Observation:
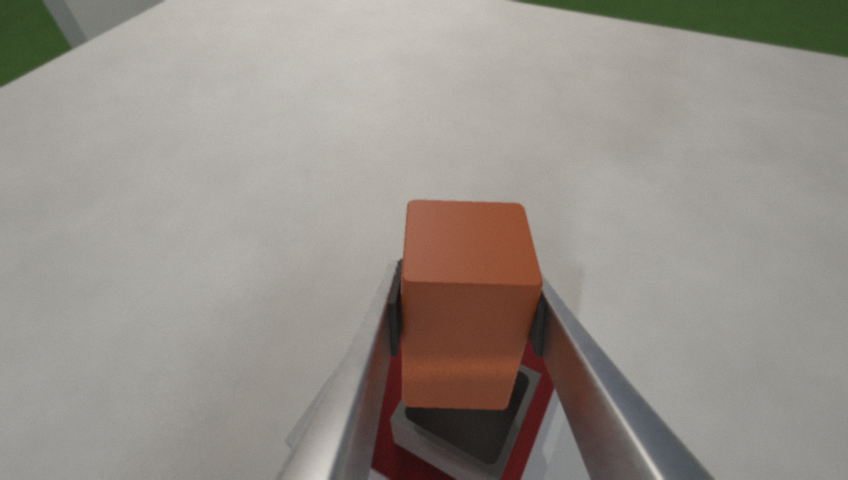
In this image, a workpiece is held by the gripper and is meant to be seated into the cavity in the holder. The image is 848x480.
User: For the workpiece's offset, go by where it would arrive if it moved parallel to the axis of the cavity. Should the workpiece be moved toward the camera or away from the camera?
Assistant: toward the camera
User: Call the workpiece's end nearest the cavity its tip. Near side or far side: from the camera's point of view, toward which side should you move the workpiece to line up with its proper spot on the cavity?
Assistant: Near side
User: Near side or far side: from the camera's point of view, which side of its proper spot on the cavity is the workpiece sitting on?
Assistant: Far side
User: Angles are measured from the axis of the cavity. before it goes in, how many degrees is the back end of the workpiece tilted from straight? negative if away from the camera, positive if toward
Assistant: -9.1°
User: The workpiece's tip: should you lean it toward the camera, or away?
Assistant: away
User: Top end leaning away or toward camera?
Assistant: away
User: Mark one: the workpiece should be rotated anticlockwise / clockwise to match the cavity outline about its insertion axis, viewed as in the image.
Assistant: clockwise
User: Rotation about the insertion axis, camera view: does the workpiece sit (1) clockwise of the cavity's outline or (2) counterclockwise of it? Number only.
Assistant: 2
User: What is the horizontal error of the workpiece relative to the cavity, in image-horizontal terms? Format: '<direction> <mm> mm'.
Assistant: left 7.2 mm
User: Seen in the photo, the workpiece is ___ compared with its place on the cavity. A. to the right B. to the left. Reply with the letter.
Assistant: B
